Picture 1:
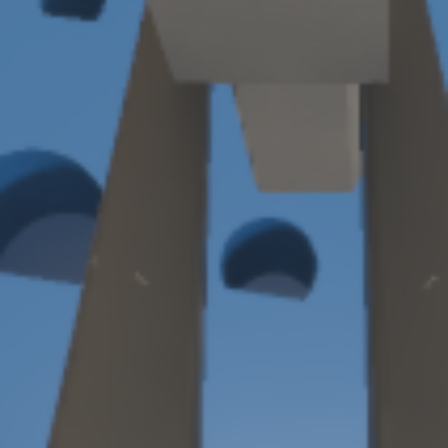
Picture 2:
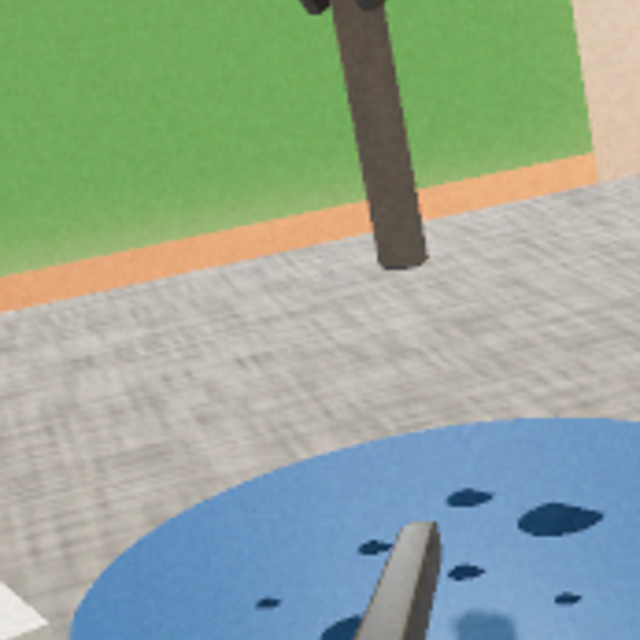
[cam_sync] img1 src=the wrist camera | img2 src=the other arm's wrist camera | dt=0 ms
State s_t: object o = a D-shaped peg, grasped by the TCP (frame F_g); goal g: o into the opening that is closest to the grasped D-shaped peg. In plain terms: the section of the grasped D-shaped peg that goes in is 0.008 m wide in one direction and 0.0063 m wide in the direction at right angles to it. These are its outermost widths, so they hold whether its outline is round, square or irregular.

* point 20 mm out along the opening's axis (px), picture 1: [264, 228]

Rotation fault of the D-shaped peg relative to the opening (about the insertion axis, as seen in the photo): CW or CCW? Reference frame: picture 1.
CCW

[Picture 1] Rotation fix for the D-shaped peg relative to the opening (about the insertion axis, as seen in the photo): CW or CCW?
CW
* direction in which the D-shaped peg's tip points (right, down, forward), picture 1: [0.06, 0.32, 0.95]

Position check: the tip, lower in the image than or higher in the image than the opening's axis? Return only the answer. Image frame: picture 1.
higher
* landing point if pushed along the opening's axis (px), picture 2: [450, 497]
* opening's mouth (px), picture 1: [268, 265]
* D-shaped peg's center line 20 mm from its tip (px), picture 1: [298, 106]
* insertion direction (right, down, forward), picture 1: [0.04, 0.31, 0.95]

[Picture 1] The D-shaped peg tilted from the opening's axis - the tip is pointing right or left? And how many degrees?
1° right
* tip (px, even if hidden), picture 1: [306, 163]
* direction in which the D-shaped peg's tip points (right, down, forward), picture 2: [0.10, 0.92, 0.39]

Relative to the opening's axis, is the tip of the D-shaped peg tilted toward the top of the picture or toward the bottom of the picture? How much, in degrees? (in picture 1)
0°
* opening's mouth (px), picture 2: [470, 496]
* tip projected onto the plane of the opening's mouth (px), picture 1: [308, 251]
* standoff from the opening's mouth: 41.4 mm
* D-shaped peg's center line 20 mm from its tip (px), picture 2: [382, 141]
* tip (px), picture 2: [404, 264]

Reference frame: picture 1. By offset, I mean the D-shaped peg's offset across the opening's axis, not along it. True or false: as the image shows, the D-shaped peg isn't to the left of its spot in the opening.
True

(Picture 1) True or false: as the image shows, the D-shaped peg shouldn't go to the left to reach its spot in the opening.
False
